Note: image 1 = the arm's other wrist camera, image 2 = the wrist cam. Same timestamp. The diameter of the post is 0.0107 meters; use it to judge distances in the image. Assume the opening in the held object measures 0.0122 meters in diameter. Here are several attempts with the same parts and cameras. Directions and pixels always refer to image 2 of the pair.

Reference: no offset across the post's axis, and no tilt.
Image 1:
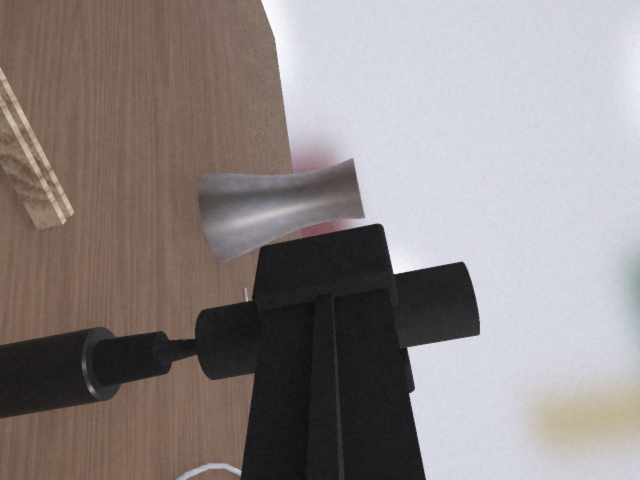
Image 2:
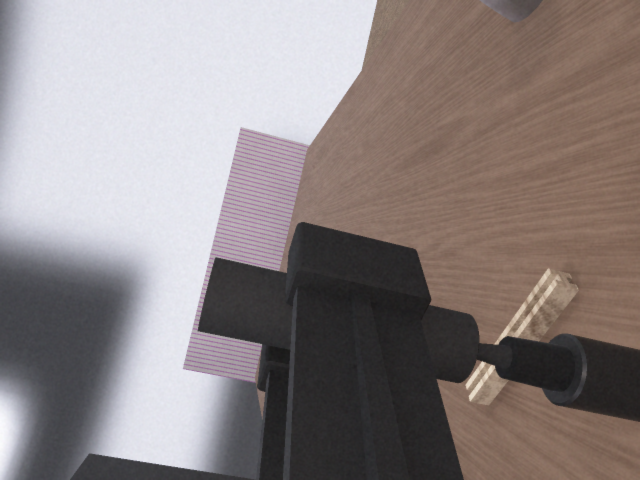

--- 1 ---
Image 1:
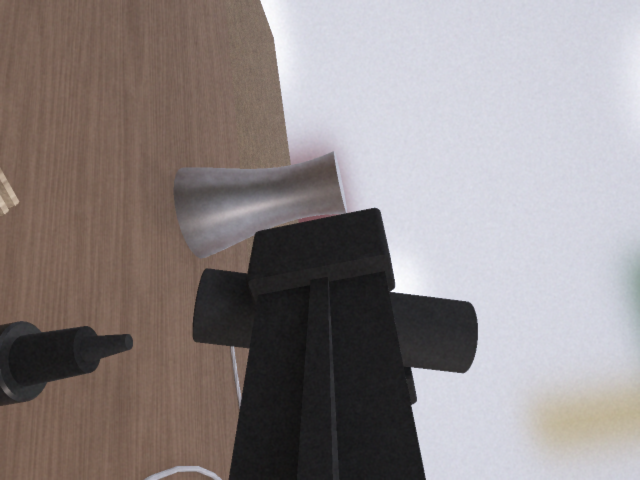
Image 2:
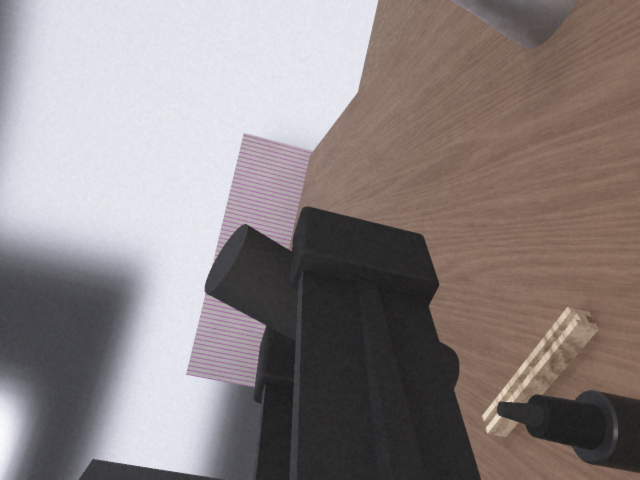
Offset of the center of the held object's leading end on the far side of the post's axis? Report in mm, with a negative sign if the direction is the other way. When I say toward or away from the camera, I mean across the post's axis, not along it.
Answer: +5.4

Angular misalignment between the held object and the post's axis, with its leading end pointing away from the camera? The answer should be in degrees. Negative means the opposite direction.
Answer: +16
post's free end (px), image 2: (500, 408)

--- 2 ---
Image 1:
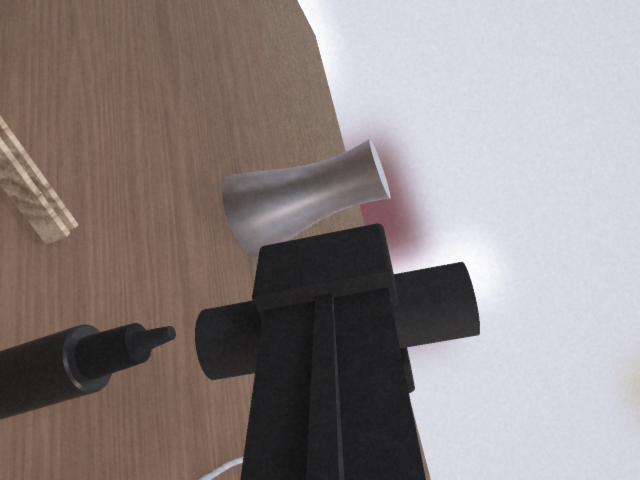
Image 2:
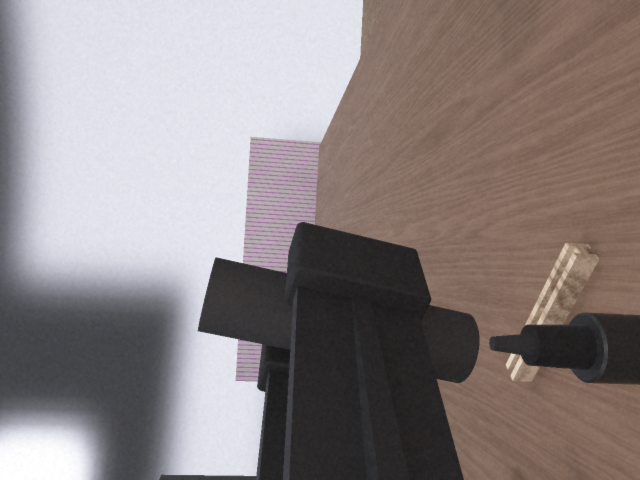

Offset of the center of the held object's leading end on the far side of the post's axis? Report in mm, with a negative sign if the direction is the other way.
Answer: -5.2

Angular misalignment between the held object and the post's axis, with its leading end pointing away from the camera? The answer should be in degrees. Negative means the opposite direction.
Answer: +5
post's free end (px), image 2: (492, 343)

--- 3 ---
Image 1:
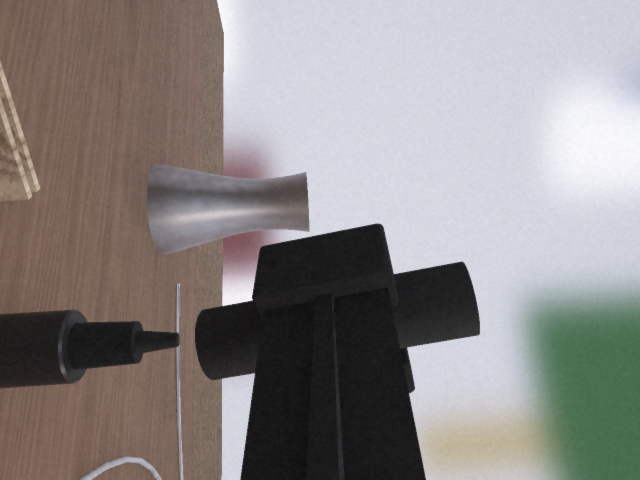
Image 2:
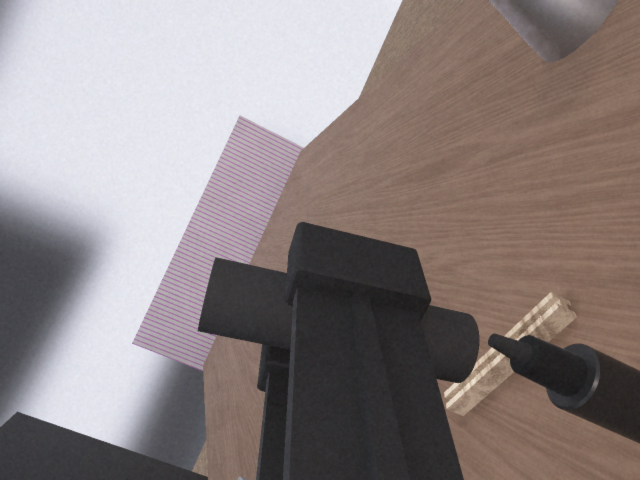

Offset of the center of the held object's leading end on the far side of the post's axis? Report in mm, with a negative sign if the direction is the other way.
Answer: -2.7

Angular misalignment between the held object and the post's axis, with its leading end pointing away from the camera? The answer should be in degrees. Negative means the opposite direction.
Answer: -4
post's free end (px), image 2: (492, 339)

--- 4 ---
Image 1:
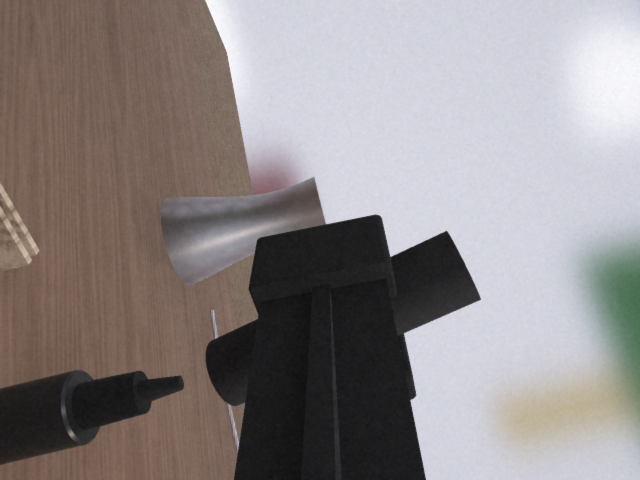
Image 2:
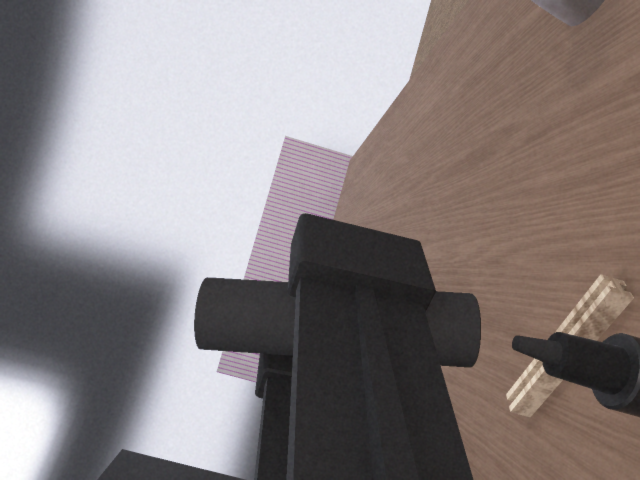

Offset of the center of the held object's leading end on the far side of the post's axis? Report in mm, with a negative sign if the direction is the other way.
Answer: -0.1

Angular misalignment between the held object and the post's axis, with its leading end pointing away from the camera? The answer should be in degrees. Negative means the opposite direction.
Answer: -8
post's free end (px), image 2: (515, 342)

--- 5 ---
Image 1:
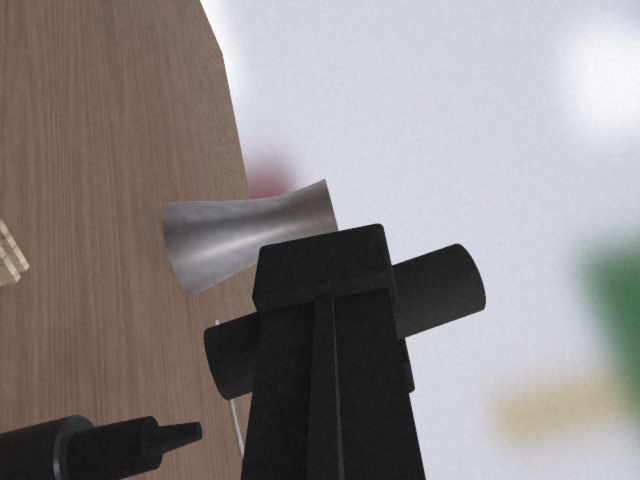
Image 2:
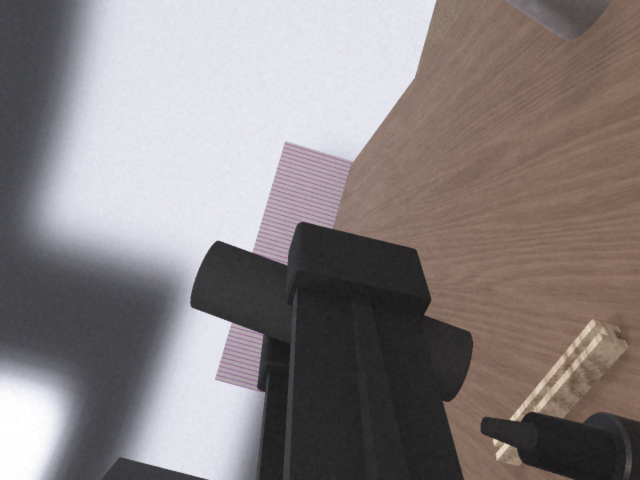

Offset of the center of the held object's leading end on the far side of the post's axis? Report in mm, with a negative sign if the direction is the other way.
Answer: +11.8

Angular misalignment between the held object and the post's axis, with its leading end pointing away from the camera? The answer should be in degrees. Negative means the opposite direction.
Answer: -6
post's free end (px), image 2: (484, 425)
